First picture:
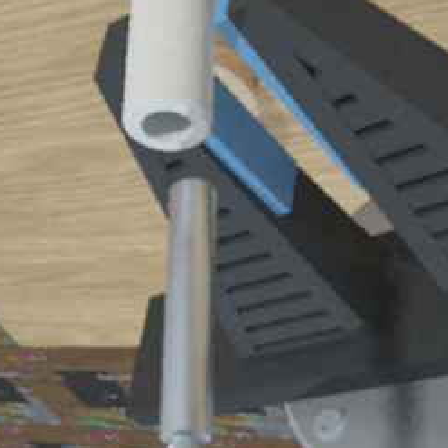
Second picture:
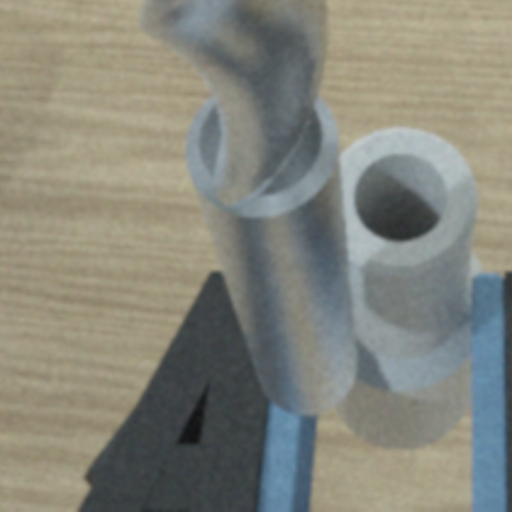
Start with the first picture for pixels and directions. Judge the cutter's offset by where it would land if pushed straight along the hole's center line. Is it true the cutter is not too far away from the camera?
No

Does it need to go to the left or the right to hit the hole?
left
